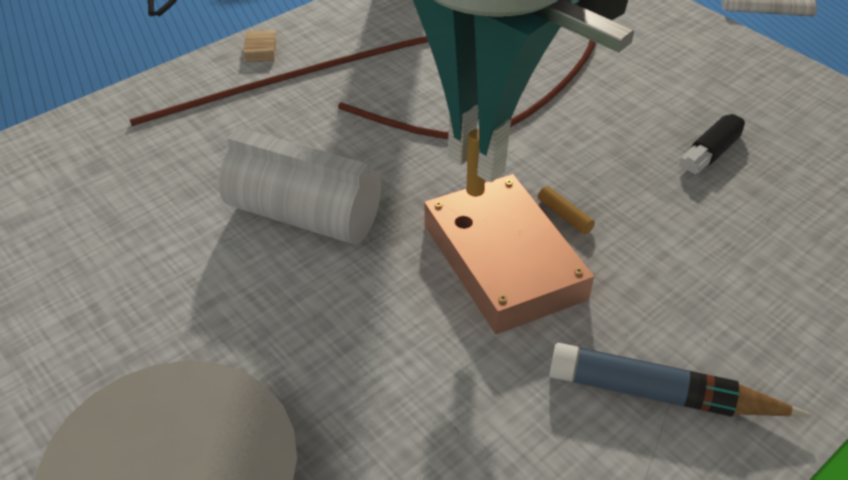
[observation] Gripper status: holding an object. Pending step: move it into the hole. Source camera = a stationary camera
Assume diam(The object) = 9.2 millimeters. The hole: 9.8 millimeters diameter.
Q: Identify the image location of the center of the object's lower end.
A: [475, 191]
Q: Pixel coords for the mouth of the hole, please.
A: [463, 222]
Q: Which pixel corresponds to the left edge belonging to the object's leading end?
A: [467, 191]
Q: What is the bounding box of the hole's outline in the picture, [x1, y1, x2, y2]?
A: [454, 215, 473, 228]
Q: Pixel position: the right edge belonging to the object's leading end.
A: [483, 191]
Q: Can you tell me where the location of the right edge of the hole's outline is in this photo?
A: [473, 222]
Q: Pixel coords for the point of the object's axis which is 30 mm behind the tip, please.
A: [477, 143]
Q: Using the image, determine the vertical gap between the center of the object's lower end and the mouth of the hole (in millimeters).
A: 22.9 mm
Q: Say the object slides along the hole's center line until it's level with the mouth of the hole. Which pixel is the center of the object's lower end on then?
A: [473, 224]
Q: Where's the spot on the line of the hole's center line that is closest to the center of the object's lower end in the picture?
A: [465, 189]
